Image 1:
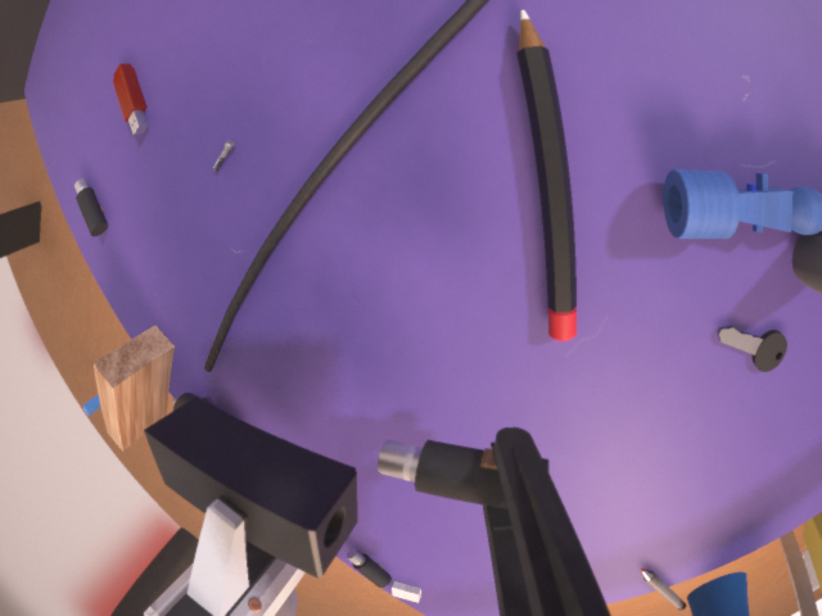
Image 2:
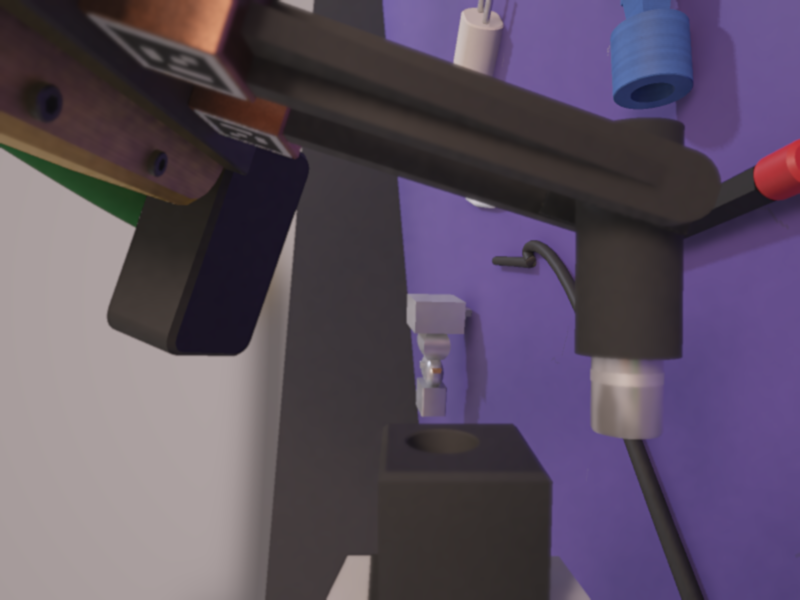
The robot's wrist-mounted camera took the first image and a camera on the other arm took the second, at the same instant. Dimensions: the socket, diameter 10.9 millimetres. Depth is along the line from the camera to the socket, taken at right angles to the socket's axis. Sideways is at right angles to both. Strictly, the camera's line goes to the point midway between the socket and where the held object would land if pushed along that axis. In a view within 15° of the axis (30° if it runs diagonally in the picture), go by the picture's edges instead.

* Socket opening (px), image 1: (335, 527)
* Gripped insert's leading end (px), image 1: (384, 456)
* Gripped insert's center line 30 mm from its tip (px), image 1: (485, 477)
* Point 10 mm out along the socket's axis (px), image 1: (372, 542)
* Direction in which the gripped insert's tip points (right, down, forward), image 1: [-0.95, -0.11, 0.30]
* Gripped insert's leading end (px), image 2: (626, 431)
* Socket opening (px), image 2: (441, 440)
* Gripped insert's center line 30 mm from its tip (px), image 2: (627, 238)
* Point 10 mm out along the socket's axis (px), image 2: (442, 376)
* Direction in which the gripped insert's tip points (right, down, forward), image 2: [-0.01, 1.00, 0.01]
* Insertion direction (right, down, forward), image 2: [0.00, 1.00, 0.09]
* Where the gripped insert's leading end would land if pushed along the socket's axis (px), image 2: (626, 437)
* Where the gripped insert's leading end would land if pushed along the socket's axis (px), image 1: (381, 455)
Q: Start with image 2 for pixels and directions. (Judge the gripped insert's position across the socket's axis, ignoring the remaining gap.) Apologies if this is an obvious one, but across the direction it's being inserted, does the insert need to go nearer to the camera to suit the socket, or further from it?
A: nearer
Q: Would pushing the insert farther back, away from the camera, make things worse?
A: Yes
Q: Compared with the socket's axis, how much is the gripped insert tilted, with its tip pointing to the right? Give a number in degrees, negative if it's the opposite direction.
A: 1
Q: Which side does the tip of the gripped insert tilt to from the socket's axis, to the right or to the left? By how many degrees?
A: Right, 1 deg
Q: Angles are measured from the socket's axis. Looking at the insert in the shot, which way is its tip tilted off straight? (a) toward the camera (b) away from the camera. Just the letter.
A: a
